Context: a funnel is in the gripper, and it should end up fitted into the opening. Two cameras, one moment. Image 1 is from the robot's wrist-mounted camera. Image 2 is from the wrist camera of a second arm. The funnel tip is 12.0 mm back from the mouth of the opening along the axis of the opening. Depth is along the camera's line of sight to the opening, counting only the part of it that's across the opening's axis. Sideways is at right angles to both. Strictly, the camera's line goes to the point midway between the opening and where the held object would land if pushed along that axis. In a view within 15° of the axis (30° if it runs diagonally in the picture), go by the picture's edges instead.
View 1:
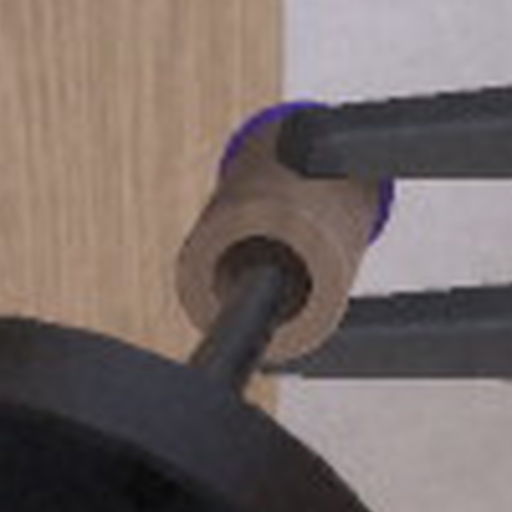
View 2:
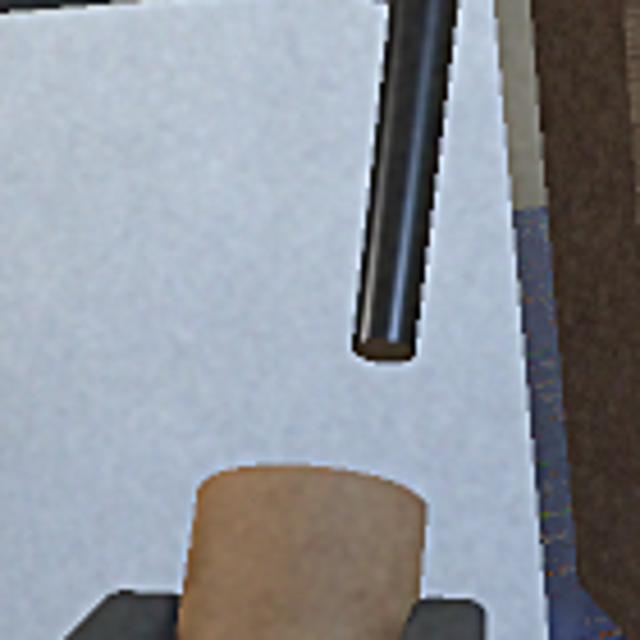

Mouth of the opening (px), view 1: (261, 282)
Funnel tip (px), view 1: (265, 288)
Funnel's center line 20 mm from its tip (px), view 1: (218, 371)
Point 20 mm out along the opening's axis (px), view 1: (226, 360)
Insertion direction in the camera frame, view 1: [0.03, -0.31, 0.95]
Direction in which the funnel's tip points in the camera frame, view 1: [0.07, -0.30, 0.95]
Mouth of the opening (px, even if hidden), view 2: (314, 496)
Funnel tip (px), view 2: (383, 351)
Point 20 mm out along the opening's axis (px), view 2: (342, 269)
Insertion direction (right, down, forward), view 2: [-0.03, 0.91, -0.42]
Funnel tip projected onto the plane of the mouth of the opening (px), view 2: (368, 492)
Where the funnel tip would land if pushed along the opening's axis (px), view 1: (285, 245)
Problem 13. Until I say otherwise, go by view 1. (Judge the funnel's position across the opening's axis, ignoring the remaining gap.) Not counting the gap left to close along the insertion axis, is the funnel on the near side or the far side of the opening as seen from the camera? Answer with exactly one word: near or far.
near
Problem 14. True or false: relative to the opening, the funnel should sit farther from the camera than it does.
True
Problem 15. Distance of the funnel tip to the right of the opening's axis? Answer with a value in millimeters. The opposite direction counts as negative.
0.6
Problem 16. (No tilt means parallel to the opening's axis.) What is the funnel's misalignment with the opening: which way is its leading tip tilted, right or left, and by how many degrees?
Right, 2 degrees
